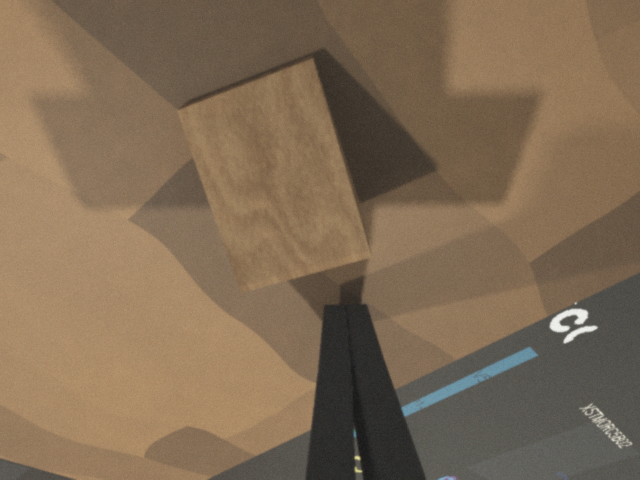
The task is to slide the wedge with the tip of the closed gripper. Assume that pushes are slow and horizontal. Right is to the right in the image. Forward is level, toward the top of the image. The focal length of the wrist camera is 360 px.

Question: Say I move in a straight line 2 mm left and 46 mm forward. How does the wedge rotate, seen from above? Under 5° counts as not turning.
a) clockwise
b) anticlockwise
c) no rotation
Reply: b
